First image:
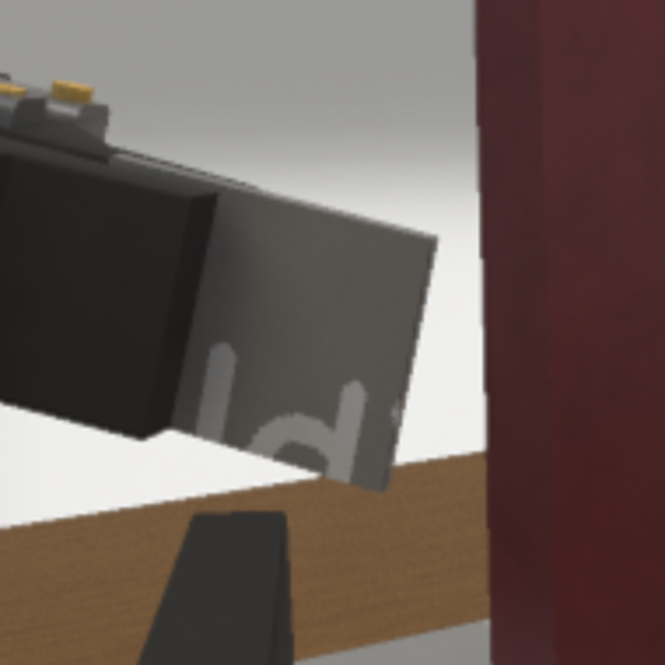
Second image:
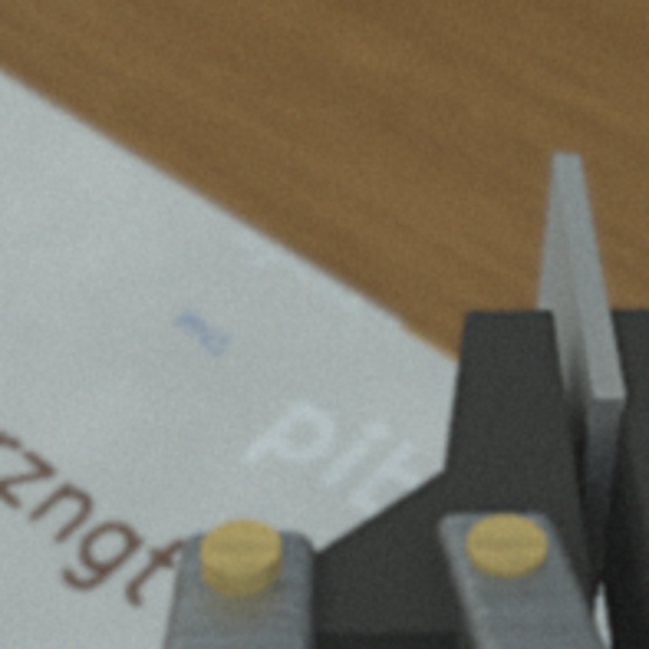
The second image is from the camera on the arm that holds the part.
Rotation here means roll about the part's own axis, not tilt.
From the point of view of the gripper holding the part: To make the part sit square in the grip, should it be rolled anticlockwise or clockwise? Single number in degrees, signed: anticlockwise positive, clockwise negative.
4

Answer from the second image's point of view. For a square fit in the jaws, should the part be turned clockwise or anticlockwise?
Anticlockwise

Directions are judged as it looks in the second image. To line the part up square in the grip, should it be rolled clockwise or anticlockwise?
Anticlockwise

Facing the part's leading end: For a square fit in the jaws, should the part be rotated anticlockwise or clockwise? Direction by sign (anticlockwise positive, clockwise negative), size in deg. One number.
-4
